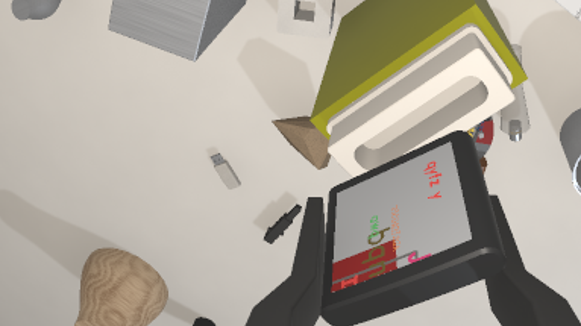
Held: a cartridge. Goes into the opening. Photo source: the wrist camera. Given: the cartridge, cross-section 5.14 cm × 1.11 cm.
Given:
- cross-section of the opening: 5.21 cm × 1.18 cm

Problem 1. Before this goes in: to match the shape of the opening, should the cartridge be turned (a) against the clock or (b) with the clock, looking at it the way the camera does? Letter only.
a
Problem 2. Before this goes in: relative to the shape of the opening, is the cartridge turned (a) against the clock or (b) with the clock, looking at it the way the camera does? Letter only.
b
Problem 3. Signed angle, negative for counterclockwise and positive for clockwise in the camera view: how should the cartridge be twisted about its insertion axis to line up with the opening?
-8°
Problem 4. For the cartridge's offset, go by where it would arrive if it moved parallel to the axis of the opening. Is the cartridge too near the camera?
No
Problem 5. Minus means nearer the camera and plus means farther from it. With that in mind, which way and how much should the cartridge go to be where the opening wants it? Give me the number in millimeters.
-8.8 mm
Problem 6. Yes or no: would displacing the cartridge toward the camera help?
Yes
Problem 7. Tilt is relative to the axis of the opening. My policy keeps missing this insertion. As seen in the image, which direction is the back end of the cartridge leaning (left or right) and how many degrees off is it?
Right, 3 degrees
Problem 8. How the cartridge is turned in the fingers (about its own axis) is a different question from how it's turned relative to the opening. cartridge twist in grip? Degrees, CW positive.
-31°
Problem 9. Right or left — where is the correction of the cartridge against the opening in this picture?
Right
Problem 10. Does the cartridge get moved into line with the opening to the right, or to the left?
right
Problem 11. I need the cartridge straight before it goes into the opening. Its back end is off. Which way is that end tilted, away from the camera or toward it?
Away from the camera.
